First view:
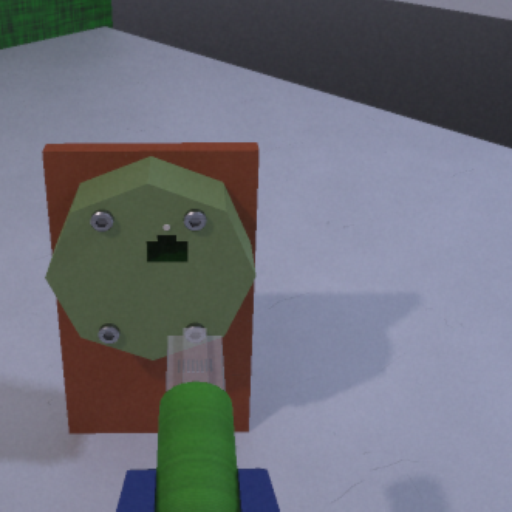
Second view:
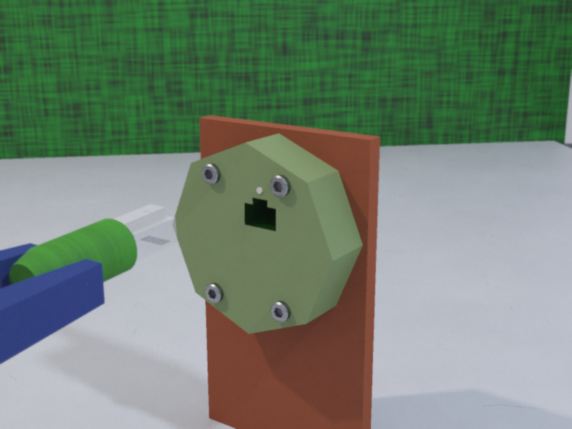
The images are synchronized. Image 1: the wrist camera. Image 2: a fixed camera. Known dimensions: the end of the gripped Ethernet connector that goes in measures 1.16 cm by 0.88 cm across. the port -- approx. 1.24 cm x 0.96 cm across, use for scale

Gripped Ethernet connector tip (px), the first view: x=194, y=346
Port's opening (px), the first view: x=167, y=251
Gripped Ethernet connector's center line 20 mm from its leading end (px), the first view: x=196, y=427
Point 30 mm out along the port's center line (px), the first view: x=164, y=319
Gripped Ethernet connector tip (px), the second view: x=160, y=225
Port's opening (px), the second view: x=260, y=216
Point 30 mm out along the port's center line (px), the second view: x=197, y=241
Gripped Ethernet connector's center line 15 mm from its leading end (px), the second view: x=117, y=244
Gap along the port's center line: 53 mm
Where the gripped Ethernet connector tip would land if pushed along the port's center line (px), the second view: x=279, y=182
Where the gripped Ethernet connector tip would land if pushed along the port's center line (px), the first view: x=192, y=216

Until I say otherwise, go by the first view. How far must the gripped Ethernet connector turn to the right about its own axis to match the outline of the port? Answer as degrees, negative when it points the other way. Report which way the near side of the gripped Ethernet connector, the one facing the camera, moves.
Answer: 0

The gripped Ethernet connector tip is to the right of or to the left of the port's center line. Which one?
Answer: Right

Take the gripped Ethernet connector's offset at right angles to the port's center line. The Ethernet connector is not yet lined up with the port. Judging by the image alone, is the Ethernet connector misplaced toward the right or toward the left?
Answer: Toward the right

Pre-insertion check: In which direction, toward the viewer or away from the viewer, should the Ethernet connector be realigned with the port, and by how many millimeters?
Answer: Away from the viewer, 12 mm

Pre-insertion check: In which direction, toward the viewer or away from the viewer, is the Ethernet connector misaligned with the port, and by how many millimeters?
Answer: Toward the viewer, 12 mm

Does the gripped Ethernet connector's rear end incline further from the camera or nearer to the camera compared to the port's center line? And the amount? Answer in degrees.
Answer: 3° further

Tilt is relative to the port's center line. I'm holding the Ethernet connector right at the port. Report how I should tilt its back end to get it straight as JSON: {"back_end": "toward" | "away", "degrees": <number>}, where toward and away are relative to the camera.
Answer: {"back_end": "toward", "degrees": 3}

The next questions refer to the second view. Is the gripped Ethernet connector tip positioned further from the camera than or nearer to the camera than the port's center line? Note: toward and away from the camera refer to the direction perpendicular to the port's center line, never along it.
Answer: Nearer

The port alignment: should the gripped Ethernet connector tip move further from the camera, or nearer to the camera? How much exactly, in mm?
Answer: 12 mm further
